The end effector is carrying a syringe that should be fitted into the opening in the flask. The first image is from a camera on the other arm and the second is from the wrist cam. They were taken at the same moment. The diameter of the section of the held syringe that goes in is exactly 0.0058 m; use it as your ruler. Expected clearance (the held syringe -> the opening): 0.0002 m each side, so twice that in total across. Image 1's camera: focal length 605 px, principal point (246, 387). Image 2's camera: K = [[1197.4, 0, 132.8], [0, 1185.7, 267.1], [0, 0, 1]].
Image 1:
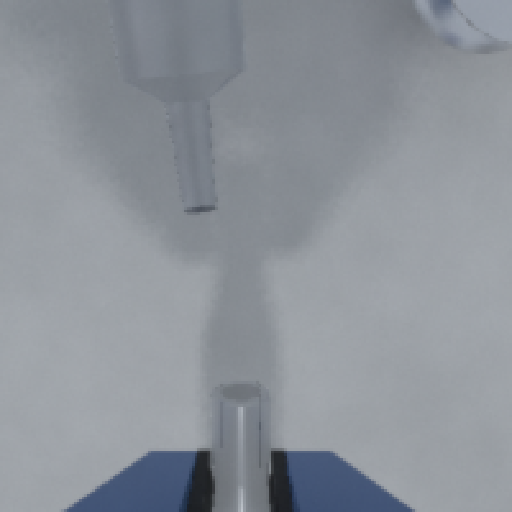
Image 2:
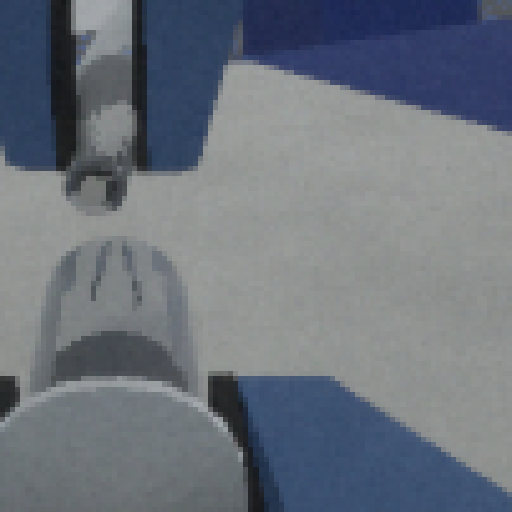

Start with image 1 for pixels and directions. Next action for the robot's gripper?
Tilt the syringe's back end 5° right and 3° to the far side, pivoting on its tip. Shift the syringe 5.6 mm right and 0.8 mm to the near side. Then guide it straight in.
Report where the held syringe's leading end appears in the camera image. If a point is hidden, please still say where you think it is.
(200, 209)
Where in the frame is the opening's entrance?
(240, 391)
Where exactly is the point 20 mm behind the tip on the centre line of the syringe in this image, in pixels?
(180, 46)
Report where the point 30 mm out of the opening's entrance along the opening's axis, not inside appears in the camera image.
(240, 193)
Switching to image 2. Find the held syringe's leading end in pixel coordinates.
(115, 258)
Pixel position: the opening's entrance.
(94, 187)
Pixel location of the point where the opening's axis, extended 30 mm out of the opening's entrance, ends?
(69, 259)
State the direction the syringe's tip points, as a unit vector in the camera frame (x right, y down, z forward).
[-0.01, -0.32, 0.95]
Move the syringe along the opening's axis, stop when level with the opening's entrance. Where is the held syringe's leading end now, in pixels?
(132, 191)
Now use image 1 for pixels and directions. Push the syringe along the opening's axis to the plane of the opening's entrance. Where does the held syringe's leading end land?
(205, 390)
